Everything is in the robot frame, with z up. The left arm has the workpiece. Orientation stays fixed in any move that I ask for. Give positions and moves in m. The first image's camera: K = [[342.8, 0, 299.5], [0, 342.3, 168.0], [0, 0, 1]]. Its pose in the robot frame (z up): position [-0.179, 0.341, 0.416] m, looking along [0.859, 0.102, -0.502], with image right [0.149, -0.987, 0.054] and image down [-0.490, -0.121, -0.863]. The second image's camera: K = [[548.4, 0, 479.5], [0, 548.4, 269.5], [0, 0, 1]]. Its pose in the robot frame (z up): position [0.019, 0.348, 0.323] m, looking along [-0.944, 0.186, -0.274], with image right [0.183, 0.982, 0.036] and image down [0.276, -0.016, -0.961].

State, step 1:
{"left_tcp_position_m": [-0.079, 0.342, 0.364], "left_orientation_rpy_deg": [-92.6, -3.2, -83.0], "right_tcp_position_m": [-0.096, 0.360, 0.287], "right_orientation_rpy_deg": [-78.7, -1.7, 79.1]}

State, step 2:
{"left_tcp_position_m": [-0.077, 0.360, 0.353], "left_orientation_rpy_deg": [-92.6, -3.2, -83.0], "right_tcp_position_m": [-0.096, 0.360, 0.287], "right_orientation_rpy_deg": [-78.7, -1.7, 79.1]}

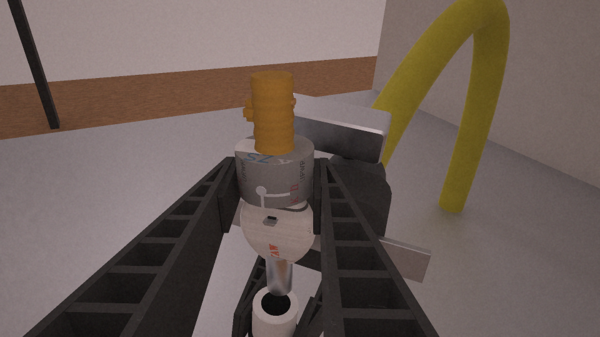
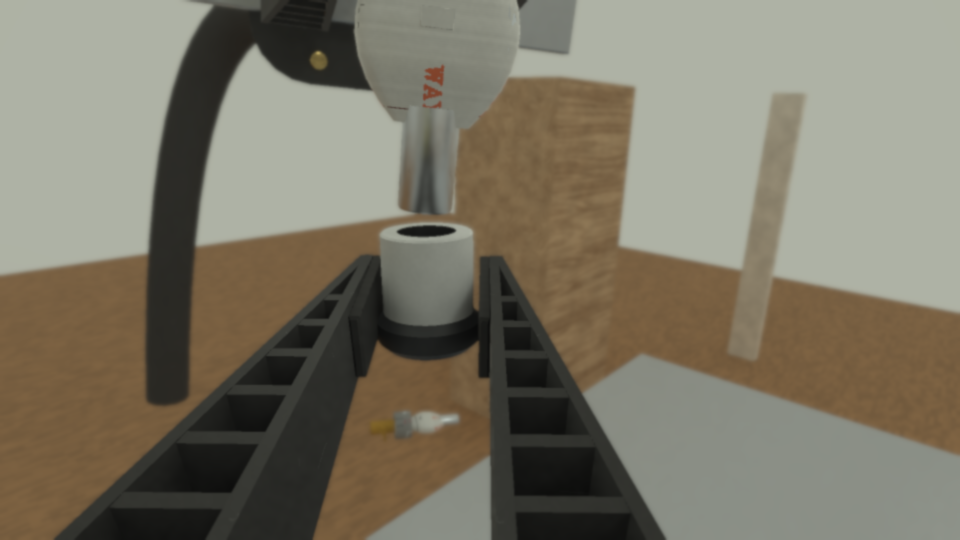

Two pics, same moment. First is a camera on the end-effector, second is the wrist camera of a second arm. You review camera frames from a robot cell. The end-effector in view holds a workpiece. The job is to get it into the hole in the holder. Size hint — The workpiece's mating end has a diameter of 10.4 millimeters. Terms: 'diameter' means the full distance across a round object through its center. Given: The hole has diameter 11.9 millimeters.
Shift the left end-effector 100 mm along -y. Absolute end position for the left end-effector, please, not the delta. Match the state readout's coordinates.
[-0.077, 0.260, 0.353]
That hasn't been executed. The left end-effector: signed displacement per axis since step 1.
[0.002, 0.018, -0.011]
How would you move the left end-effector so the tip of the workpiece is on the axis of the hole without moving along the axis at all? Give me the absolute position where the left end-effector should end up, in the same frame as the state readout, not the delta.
[-0.081, 0.361, 0.353]
